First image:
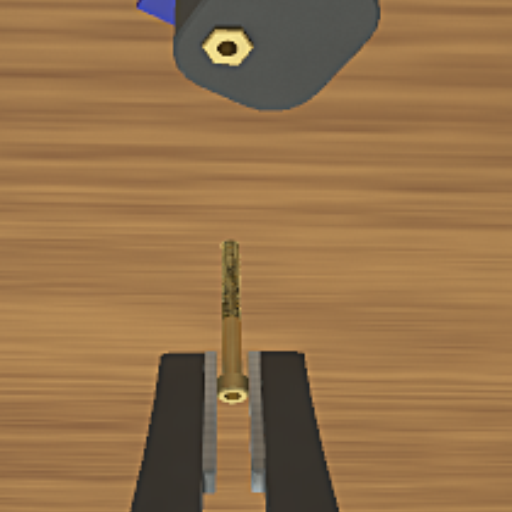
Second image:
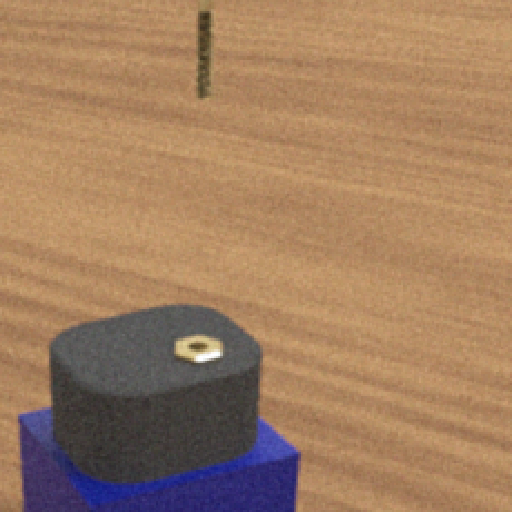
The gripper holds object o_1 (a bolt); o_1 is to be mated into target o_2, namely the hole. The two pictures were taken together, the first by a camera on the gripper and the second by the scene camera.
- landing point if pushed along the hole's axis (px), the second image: (197,347)
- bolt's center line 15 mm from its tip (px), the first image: (231,323)
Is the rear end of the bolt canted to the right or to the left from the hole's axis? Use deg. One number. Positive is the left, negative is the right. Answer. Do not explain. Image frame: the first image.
0
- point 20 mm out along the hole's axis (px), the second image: (200,249)
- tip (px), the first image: (230,244)
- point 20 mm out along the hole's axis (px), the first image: (228,122)
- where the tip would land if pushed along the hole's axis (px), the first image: (227,46)
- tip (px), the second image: (203,97)
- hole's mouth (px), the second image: (198,346)
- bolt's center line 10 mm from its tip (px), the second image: (205,37)
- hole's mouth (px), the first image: (227,48)
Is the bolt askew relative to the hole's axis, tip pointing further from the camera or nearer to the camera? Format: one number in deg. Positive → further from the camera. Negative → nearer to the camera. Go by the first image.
0
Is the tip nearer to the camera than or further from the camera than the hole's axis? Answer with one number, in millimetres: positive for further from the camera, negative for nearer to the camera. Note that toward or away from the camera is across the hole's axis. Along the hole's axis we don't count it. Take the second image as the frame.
-0.4
